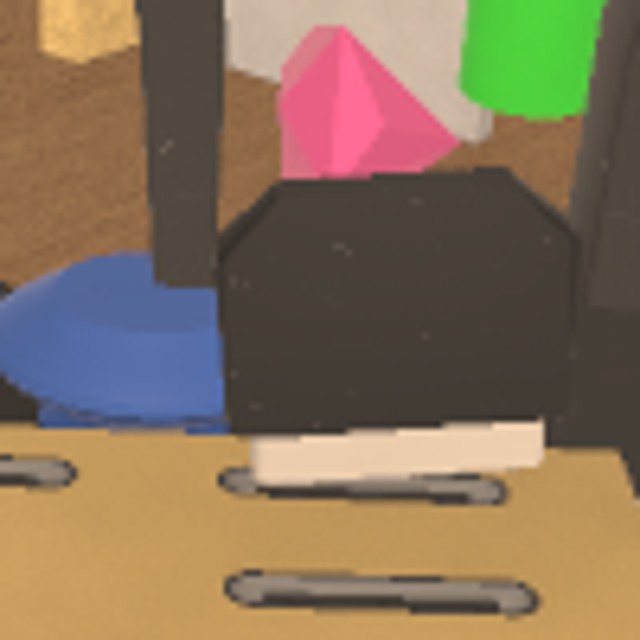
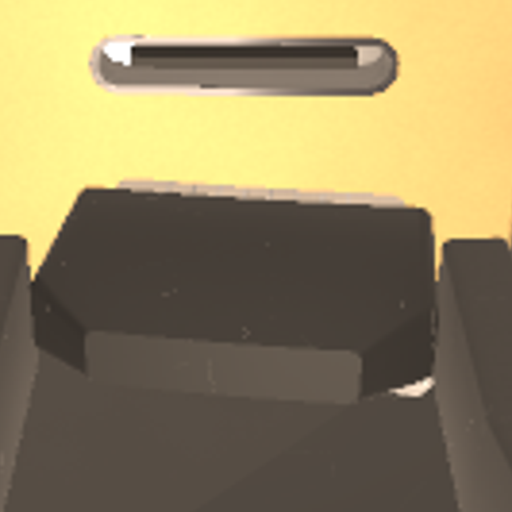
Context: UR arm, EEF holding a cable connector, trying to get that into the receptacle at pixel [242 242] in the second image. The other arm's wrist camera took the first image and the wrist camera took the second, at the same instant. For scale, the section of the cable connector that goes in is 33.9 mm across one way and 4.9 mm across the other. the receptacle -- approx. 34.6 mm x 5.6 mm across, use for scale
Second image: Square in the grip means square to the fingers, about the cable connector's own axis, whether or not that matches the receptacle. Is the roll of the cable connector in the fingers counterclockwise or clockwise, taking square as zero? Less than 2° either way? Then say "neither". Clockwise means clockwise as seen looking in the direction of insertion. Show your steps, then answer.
Across its leading end, its midline runs from (117, 194) to (404, 212)
Square in the fingers, that would run from (117, 195) to (404, 212)
So it's rolled about 0°
=> neither
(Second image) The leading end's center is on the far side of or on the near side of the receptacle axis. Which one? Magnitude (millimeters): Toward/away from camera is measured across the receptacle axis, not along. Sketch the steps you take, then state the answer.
The second image: leading end at (259, 205), receptacle at (242, 242)
The first image: leading end at (398, 468), receptacle at (382, 593)
Let g be the gap along the axis, d the offset away from the second image's camera, and s the offset to the right in the second image
s ≈ 2.1 mm
In the second image it looks -4.3 mm out along the axis: 0.55 g + 0.84 d - 0.01 s = -4.3
In the first image it looks 14.5 mm out along the axis: 0.85 g - 0.52 d + 0.09 s = 14.5
Solving: g = 9.8 mm, d = -11.5 mm
=> 11.5 mm to the near side
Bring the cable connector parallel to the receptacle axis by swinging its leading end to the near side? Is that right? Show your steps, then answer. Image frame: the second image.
If it were straight, the cable connector would be seen about 31° from end-on
It's seen about 28° from end-on
Its rear end leans 31 - 28 = 3° to the near side, so its leading end points to the far side
=> Yes
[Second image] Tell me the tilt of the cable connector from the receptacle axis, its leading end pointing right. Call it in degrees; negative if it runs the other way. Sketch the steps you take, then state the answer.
Leading end at (259, 205)
30 mm back along its center line: (225, 350)
If it were straight, that would be at (263, 368)
The difference has a component of 37.6 px left
At about 10.75 px/mm, that's 37.6 / 10.75 = 3.5 mm
Its rear end leans asin(3.5 / 30) = 7° that way, so its leading end points right
=> 7
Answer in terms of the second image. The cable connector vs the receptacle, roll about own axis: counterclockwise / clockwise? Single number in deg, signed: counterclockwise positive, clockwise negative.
0
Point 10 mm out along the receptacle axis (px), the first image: (392, 517)
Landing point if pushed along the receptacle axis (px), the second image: (258, 163)
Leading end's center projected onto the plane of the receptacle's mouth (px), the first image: (389, 541)
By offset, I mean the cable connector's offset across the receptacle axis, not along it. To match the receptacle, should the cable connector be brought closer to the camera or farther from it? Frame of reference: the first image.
Closer
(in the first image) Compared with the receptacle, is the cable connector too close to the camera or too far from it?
Too far
